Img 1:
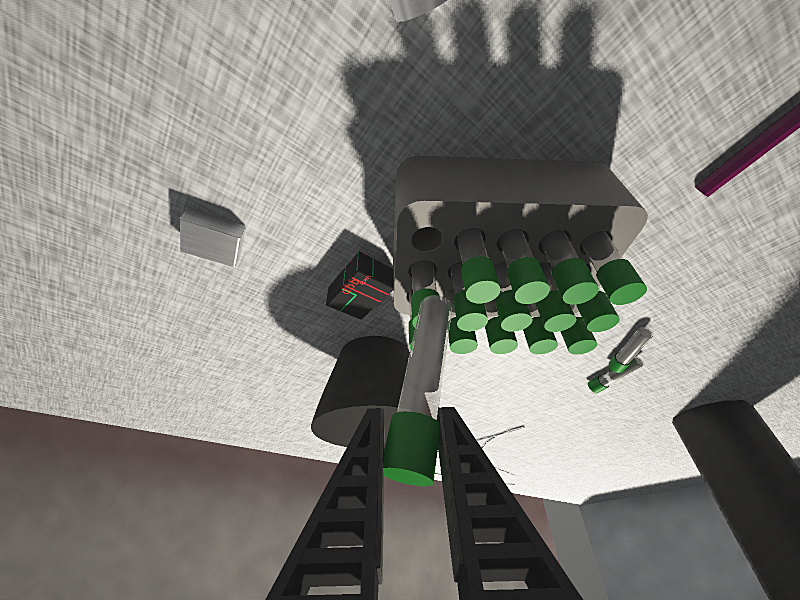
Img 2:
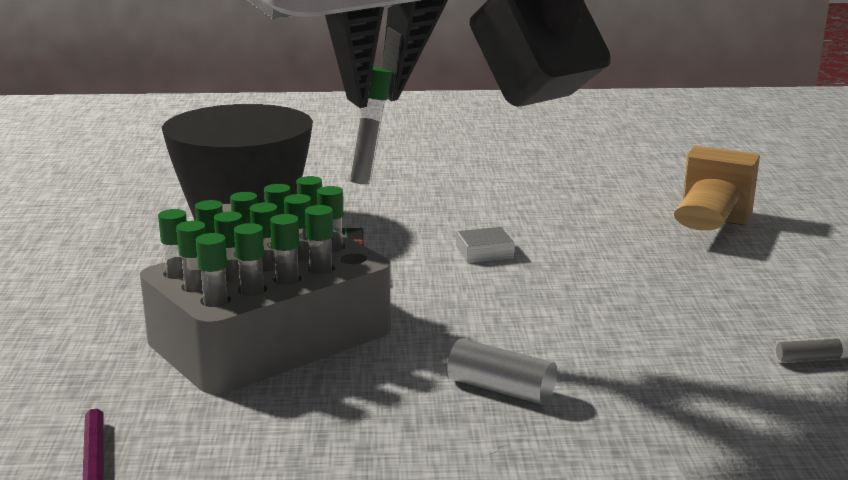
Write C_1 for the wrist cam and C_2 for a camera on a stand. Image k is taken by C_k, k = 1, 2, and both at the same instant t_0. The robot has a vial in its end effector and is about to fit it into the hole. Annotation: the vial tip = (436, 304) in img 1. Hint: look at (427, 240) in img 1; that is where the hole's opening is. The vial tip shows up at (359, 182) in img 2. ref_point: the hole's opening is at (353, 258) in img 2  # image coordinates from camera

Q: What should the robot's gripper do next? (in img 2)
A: Swing the vial's back end 11° left and 7° closer to the camera, pivoting on its tip. Shift the vial 3.5 mm left and 4.1 mm farther from the camera. Then guide it straight in.

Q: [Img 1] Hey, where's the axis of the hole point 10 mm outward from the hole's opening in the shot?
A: (429, 257)

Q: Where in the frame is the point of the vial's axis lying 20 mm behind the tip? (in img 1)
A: (426, 363)

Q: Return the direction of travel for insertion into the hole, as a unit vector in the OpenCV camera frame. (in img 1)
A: [-0.02, -0.76, 0.65]

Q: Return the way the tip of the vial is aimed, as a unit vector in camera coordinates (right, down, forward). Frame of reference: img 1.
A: [0.20, -0.74, 0.64]

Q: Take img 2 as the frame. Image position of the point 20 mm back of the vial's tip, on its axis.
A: (367, 134)

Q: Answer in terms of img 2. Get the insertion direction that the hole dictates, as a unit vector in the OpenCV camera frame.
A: [0.00, 0.92, 0.39]

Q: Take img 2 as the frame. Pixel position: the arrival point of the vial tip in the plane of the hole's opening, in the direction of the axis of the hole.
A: (361, 262)

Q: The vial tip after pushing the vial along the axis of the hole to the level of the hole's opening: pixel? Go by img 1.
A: (427, 228)

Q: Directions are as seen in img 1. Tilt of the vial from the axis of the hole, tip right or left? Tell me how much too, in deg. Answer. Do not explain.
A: 13° right

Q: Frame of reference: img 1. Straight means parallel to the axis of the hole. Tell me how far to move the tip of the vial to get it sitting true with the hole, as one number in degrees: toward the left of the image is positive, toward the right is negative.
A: 13°
